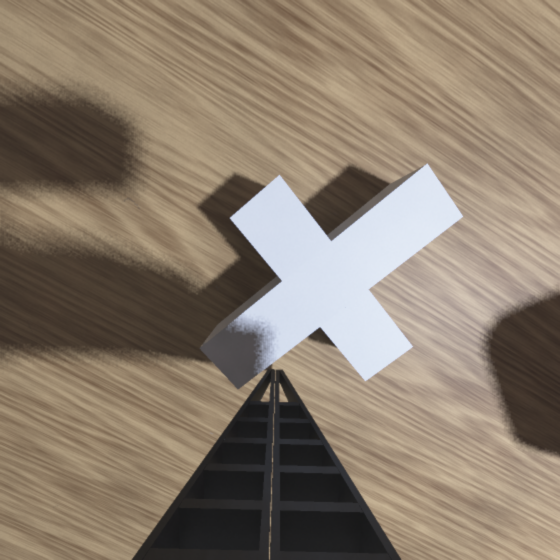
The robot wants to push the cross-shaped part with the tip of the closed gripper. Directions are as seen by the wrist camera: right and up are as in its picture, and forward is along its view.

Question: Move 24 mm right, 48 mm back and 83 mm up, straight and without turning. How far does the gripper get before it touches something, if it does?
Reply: About 10 mm
